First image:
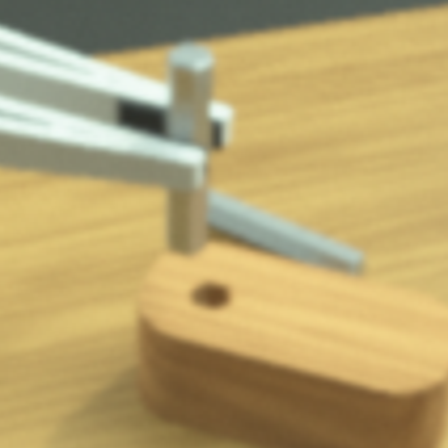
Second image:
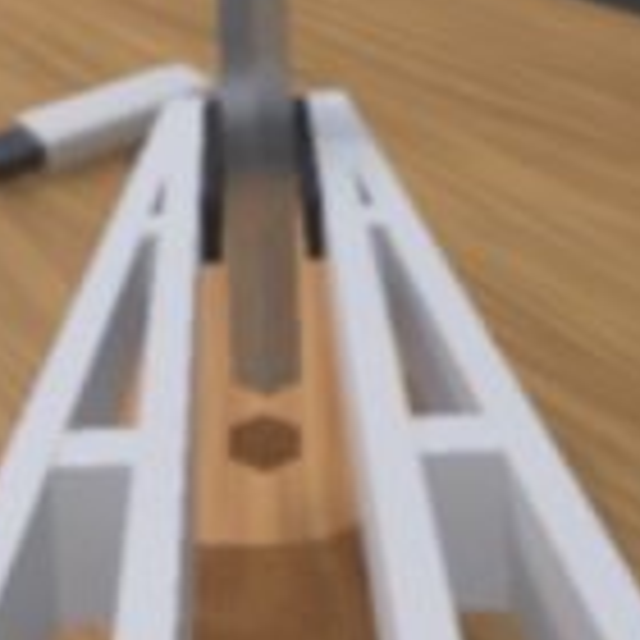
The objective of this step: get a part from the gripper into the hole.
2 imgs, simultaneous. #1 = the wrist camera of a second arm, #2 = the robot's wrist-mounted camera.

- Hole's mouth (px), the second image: (264,441)
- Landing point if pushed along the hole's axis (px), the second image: (271,478)
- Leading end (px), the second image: (266,372)

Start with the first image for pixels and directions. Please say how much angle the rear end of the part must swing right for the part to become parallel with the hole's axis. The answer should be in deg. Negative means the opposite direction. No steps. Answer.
0
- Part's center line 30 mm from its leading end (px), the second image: (256,93)
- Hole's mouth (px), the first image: (211,295)
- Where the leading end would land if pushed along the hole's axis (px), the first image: (184,290)
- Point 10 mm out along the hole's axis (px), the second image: (260,352)
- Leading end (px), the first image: (185,245)

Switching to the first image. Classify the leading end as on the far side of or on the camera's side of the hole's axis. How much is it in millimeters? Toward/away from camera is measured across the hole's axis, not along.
Far side, 1 mm

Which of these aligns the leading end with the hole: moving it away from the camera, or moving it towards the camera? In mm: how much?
Towards, 1 mm

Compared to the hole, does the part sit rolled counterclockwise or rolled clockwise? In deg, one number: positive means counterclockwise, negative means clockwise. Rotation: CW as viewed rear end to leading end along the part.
+1
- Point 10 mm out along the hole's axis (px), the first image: (212,256)
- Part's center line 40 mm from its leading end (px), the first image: (190,73)

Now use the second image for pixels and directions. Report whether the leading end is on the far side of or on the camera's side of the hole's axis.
Camera's side

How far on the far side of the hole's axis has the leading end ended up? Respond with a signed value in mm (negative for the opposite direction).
-6
